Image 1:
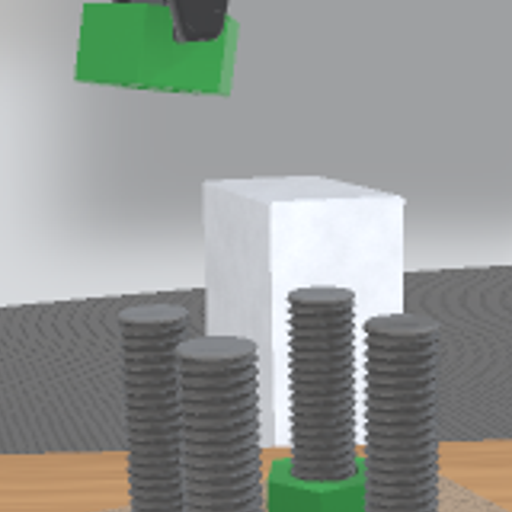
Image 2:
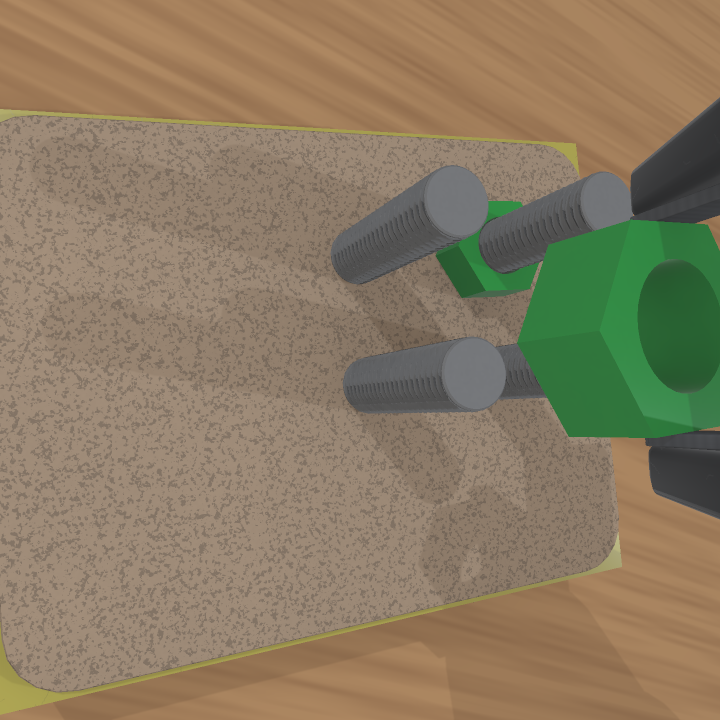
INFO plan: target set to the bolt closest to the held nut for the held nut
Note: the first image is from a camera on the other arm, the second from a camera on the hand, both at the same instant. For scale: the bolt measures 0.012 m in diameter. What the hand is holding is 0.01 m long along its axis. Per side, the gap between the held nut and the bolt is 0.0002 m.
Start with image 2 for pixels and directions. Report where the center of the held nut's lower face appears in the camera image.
(594, 338)

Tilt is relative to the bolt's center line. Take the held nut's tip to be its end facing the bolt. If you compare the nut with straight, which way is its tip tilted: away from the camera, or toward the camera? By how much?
Toward the camera, 7.8 degrees

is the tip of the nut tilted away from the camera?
no

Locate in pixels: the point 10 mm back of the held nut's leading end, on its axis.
(680, 326)

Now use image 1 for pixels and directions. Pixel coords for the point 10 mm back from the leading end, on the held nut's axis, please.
(163, 14)

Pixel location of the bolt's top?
(215, 344)

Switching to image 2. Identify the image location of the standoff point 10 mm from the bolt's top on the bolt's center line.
(513, 369)

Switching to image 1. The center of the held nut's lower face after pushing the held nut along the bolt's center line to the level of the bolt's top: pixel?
(161, 348)

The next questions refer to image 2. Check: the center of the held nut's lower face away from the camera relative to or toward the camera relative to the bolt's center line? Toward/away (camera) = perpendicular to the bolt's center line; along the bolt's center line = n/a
Toward

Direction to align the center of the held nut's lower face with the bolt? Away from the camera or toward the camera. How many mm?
Away, 7.2 mm

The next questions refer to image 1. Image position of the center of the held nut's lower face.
(153, 89)

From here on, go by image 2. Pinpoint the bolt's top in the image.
(475, 373)

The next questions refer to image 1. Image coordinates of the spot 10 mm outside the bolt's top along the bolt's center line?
(213, 273)

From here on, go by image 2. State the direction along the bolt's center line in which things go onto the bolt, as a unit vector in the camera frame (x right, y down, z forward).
[-0.38, 0.08, 0.92]

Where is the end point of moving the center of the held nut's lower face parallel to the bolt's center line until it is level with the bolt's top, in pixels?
(432, 362)
